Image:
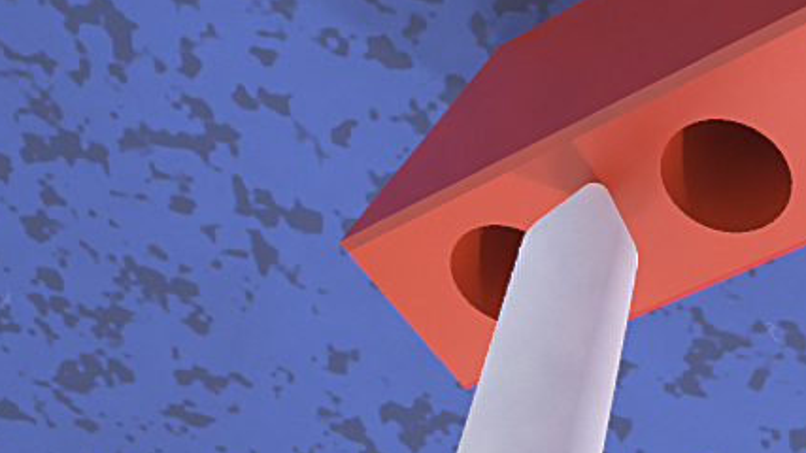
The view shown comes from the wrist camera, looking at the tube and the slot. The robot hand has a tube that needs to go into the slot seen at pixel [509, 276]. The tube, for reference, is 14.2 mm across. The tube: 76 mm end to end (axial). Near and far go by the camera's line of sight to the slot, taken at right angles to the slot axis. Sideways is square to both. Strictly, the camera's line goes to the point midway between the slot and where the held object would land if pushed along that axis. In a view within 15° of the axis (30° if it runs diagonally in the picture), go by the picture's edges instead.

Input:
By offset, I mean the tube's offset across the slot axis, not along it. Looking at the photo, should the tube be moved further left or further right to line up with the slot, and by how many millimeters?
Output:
Further left, 4 mm

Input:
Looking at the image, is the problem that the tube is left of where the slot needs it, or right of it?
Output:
It's right of it.

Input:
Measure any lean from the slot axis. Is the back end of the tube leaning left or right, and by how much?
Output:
Right, 9°

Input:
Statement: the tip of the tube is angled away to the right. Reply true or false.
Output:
false

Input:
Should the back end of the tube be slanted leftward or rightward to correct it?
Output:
It should be slanted leftward.

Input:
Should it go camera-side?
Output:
No.
